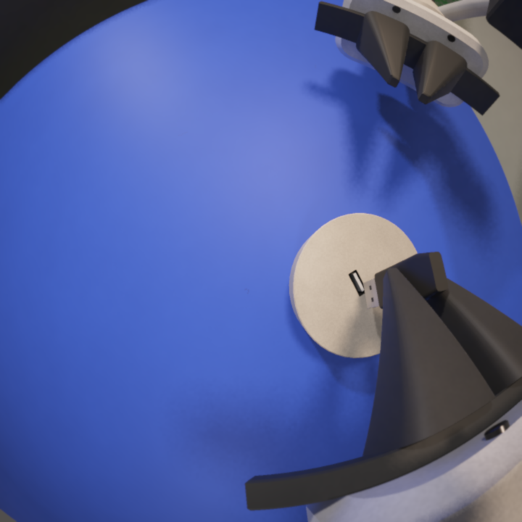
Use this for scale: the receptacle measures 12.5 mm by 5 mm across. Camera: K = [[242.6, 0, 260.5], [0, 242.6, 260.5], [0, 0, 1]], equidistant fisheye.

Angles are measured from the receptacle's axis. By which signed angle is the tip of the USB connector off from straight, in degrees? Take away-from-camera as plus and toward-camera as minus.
-6°
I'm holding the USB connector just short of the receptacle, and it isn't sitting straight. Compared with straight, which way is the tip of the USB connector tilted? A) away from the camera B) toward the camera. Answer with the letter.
B
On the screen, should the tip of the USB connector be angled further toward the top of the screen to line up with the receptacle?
Yes
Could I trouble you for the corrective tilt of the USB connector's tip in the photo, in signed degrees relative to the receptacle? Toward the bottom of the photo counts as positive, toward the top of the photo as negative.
-13°
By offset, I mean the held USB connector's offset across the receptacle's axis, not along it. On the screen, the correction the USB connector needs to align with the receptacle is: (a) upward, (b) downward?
(a) upward
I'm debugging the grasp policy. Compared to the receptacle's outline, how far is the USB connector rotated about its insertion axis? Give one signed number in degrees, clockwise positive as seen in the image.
24°
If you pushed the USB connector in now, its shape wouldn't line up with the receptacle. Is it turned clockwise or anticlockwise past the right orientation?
It's turned clockwise past it.
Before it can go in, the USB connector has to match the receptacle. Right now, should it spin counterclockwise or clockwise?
counterclockwise
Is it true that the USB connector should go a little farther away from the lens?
No
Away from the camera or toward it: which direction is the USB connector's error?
Away from the camera.
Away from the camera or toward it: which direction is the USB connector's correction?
Toward the camera.
